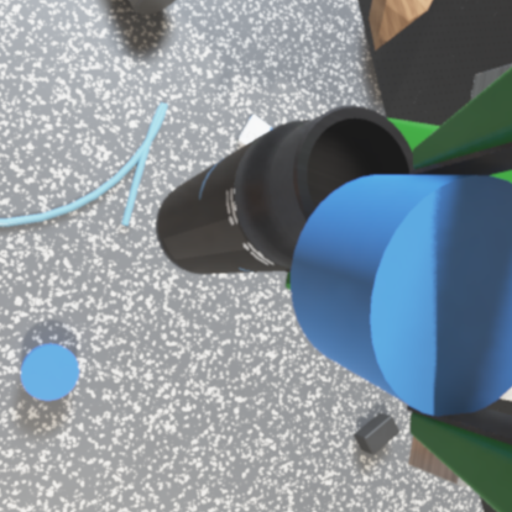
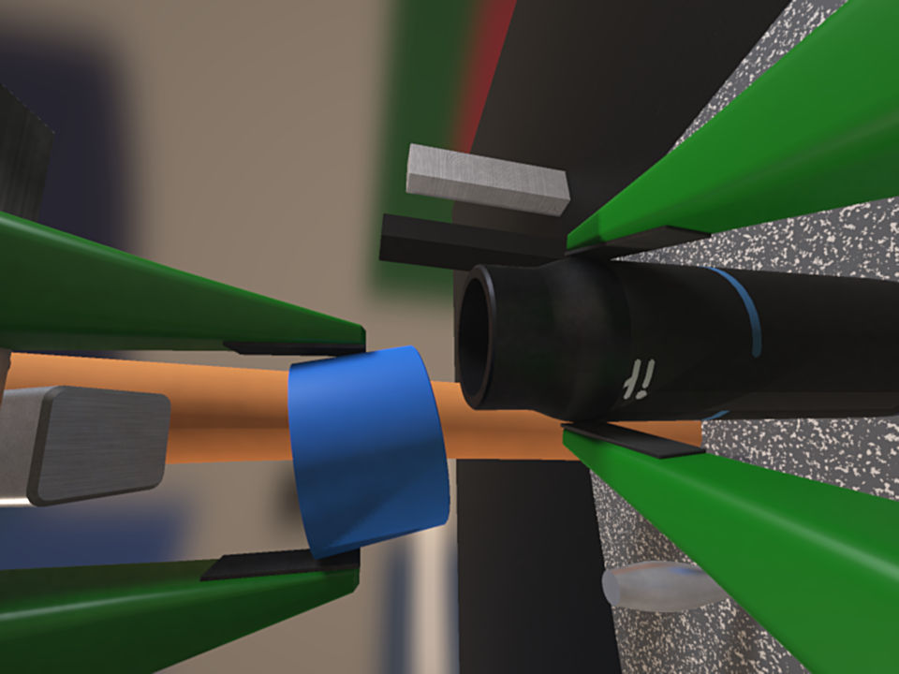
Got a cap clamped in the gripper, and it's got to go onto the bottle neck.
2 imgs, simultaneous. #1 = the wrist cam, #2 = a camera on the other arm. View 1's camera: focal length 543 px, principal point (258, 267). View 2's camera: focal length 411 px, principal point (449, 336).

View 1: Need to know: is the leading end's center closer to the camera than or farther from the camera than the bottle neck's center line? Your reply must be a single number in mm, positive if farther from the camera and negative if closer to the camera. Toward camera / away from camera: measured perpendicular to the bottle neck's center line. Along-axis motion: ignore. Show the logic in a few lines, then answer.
View 1: leading end at (376, 273), bottle neck at (361, 179)
View 2: leading end at (425, 431), bottle neck at (471, 337)
Let g be the gap along the axis, d the offset away from view 1's camera, and s the offset downward in view 1
s ≈ 18.2 mm
In view 1 it looks -2.0 mm out along the axis: 0.58 g + 0.81 d - 0.11 s = -2.0
In view 2 it looks 8.9 mm out along the axis: 0.97 g - 0.23 d - 0.1 s = 8.9
Solving: g = 9.4 mm, d = -6.8 mm
Answer: -6.8
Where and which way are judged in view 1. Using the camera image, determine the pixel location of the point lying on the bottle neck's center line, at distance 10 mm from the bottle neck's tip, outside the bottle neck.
(392, 170)
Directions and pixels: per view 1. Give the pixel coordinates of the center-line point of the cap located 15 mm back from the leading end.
(433, 289)
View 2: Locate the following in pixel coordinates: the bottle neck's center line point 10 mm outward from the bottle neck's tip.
(424, 335)
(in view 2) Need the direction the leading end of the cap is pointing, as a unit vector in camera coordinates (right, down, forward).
[0.96, -0.14, 0.25]
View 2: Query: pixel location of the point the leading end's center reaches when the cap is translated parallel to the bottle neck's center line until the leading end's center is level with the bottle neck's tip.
(470, 430)
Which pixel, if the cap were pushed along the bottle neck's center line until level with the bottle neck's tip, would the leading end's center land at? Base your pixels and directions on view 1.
(347, 274)
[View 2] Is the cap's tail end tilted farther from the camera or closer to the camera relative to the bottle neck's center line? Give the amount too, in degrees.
2° closer
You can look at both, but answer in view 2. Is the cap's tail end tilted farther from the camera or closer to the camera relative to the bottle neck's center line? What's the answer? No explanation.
Closer
